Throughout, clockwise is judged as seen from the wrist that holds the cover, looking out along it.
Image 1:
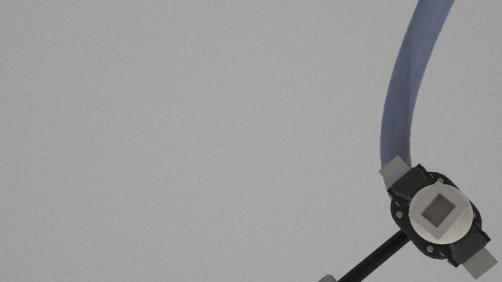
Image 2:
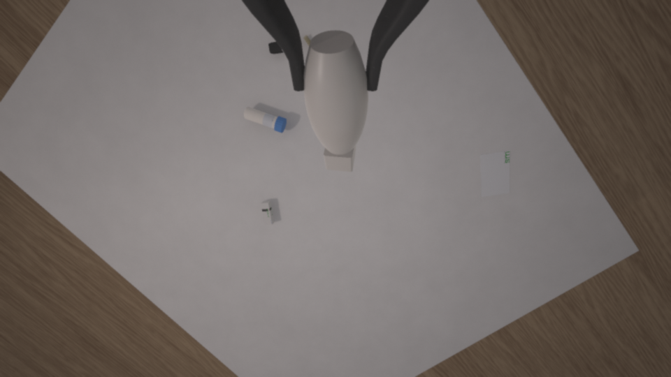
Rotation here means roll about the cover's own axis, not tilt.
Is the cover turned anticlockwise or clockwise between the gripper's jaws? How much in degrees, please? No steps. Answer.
9.5 degrees clockwise
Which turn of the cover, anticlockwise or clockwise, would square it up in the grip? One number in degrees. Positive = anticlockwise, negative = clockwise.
9.5
